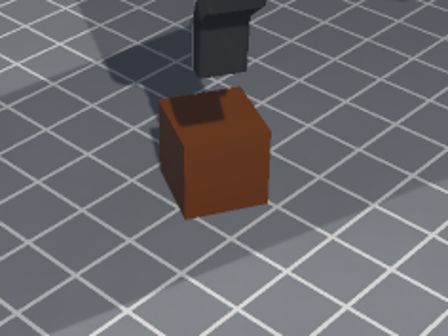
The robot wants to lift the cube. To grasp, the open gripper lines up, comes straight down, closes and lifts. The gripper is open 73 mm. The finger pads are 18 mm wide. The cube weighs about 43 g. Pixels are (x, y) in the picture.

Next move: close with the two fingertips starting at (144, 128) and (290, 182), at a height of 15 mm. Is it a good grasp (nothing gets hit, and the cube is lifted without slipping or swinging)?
Yes
